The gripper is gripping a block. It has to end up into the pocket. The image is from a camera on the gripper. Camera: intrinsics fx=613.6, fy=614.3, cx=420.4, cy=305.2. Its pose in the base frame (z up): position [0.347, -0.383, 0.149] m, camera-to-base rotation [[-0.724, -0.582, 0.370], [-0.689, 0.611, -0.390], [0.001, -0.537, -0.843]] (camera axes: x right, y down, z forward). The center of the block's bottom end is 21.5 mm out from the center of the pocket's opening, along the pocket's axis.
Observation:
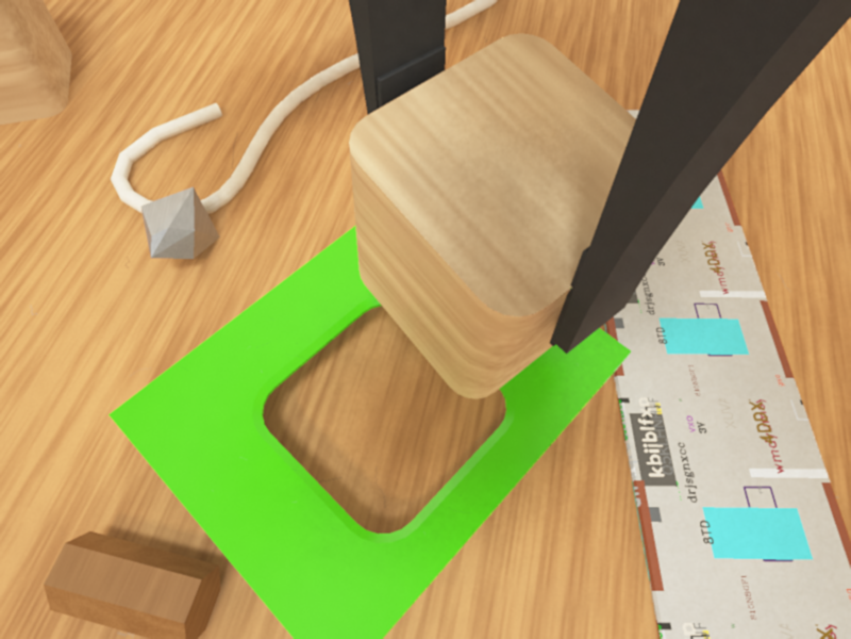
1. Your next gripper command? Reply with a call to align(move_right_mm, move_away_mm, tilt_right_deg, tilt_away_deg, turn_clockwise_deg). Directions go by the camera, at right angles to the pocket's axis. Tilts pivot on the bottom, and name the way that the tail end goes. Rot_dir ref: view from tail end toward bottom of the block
align(-20.7, -20.6, -3, 9, -7)

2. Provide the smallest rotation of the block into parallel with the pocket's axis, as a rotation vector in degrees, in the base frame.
[4, 8, 0]

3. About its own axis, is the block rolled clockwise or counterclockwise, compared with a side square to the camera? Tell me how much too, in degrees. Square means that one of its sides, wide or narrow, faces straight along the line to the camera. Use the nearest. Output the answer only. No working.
33° clockwise

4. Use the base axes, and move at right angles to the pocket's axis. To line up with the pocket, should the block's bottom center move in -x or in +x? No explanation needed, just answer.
+x

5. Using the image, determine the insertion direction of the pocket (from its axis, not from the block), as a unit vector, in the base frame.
[0.00, 0.00, -1.00]
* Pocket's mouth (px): [384, 404]
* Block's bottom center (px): [480, 280]
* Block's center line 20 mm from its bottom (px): [495, 233]
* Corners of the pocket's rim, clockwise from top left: [246, 407], [385, 290], [521, 401], [383, 550]
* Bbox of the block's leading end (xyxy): [347, 170, 613, 411]
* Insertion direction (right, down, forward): [0.00, 0.54, 0.84]
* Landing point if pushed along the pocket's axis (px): [473, 330]
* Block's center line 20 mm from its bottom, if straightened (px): [489, 220]
